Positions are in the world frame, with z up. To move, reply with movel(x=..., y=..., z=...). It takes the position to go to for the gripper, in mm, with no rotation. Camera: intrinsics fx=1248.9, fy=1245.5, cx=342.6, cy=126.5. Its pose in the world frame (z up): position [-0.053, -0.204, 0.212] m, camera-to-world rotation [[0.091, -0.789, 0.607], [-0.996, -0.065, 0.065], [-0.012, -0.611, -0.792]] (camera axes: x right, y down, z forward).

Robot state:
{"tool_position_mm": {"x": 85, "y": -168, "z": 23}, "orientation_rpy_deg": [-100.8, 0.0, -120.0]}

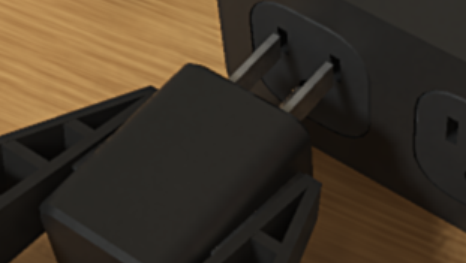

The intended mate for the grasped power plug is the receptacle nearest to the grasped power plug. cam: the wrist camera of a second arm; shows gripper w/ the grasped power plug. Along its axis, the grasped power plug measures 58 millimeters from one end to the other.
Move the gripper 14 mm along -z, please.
movel(x=85, y=-168, z=9)
